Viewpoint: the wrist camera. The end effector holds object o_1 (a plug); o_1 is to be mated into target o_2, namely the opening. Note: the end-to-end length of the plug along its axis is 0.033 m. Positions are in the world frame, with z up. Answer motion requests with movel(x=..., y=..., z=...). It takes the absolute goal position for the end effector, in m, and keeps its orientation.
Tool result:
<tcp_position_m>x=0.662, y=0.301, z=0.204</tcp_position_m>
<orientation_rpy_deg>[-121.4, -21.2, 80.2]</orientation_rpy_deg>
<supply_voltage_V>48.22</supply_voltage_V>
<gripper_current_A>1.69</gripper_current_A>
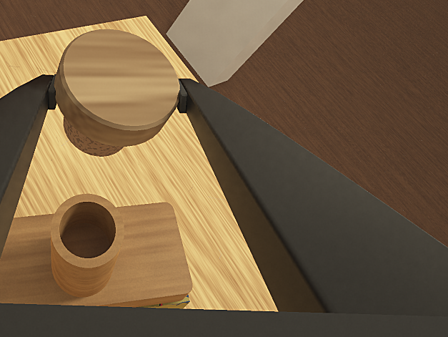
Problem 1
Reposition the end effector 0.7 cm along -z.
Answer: movel(x=0.662, y=0.301, z=0.197)
